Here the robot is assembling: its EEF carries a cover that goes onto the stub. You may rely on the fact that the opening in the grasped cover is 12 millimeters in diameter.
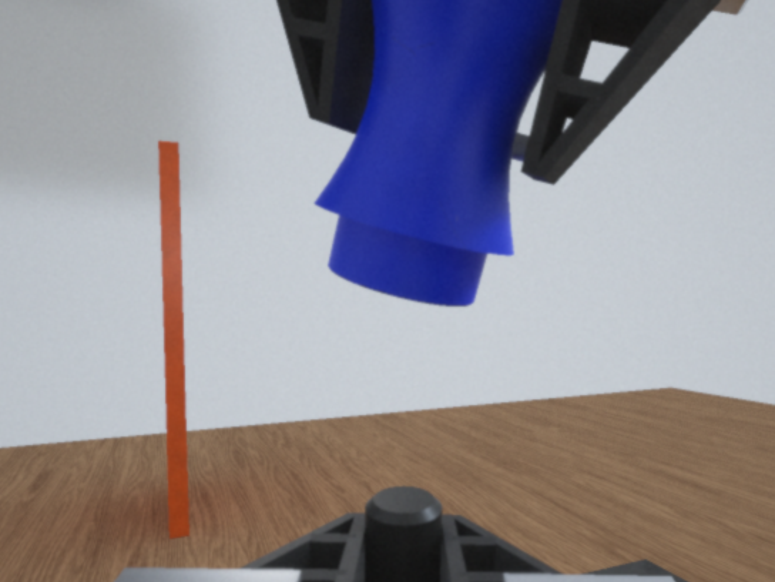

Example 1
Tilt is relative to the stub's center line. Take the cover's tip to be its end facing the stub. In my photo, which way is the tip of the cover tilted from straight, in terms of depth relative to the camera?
Away from the camera
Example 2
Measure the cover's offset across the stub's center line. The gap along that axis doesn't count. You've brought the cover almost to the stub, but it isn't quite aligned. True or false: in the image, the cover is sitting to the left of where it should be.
True
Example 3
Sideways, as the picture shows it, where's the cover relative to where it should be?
Too far left
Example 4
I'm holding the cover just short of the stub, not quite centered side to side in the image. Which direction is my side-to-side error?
Leftward.
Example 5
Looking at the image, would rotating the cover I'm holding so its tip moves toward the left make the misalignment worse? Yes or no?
Yes
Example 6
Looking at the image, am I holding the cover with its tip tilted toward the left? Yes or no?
Yes
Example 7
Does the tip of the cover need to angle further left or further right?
Further right
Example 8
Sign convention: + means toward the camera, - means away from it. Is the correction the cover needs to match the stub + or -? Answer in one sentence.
The correction is +.
